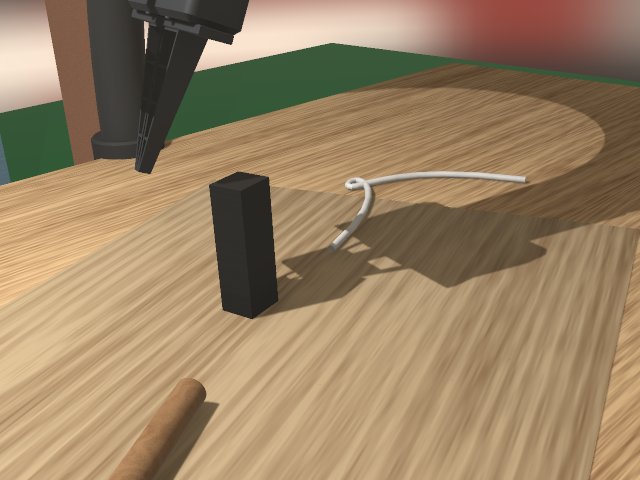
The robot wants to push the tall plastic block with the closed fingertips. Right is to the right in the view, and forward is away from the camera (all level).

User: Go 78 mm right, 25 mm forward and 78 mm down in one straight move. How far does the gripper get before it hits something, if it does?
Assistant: About 46 mm
